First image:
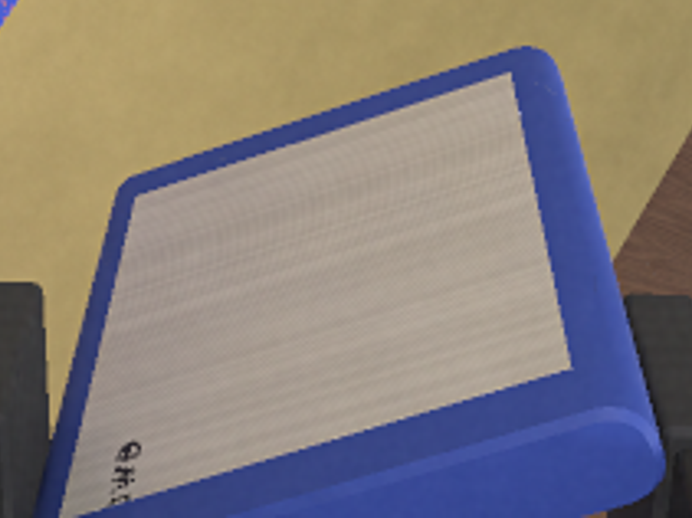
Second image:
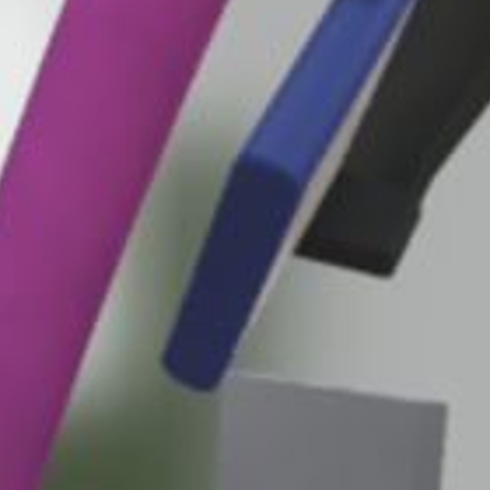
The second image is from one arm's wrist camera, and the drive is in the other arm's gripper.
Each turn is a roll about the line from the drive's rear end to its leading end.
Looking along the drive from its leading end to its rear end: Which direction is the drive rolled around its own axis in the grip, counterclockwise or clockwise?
clockwise
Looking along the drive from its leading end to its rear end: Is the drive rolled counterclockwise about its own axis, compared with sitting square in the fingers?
no
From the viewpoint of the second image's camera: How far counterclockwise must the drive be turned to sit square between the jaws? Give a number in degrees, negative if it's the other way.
22
